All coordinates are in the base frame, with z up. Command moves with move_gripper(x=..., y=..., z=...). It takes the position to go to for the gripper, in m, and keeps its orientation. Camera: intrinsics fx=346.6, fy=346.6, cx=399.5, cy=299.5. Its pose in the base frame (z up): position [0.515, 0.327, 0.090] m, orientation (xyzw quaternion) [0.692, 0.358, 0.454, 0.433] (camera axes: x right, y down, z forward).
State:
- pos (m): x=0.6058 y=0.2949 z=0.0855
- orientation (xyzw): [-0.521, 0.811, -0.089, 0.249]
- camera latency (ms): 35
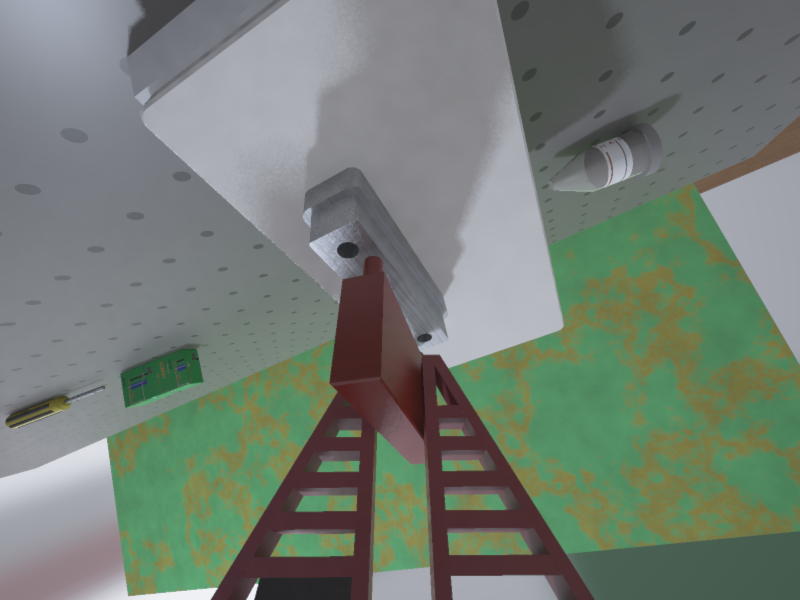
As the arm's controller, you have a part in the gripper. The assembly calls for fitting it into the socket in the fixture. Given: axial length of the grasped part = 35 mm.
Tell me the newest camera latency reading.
35 ms
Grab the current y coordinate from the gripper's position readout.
0.2949 m
